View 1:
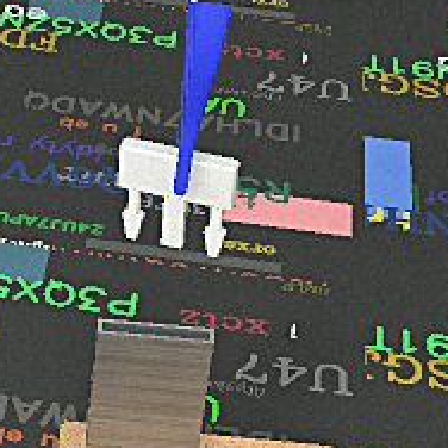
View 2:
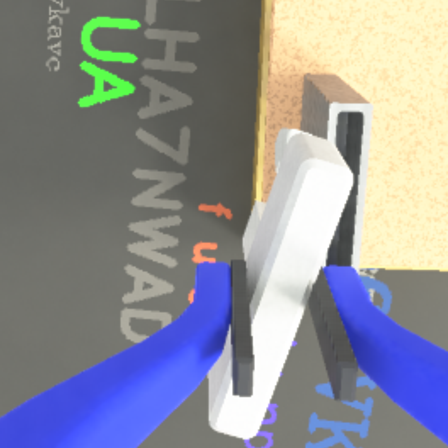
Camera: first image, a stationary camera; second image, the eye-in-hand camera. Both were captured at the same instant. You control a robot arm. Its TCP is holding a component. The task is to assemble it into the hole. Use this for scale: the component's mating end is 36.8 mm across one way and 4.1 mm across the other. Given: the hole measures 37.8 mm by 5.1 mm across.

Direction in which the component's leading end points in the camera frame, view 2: [0.08, -0.36, 0.93]
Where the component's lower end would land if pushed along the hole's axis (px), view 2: (254, 190)
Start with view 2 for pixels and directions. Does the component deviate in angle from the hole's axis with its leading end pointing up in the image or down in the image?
Up
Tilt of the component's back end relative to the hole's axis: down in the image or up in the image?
Down
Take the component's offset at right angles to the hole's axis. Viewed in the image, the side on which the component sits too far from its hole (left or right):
Left
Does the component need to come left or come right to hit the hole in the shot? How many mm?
Right, 17.4 mm
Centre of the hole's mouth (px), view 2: (343, 208)
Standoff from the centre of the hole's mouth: 25.4 mm
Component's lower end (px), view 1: (172, 244)
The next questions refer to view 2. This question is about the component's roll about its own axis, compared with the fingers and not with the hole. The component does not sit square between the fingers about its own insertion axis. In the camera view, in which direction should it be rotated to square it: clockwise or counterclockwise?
Counterclockwise
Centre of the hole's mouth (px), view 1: (155, 330)
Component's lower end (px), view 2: (260, 222)
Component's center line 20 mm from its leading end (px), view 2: (268, 261)
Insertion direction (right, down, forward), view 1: [-0.05, 0.83, 0.56]
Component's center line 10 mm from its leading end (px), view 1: (174, 221)
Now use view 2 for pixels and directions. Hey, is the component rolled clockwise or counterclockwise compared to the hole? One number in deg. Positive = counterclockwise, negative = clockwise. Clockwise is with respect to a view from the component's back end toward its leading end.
-16
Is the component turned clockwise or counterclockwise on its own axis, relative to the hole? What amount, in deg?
16° clockwise
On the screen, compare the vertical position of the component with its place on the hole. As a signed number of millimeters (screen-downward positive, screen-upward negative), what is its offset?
-3.3 mm
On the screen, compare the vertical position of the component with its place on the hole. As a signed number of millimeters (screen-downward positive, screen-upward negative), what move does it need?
+3.3 mm
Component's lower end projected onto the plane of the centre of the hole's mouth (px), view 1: (165, 301)
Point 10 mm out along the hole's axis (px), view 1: (158, 308)
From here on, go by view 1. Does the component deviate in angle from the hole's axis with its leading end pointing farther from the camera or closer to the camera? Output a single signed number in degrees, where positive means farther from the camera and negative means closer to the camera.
1
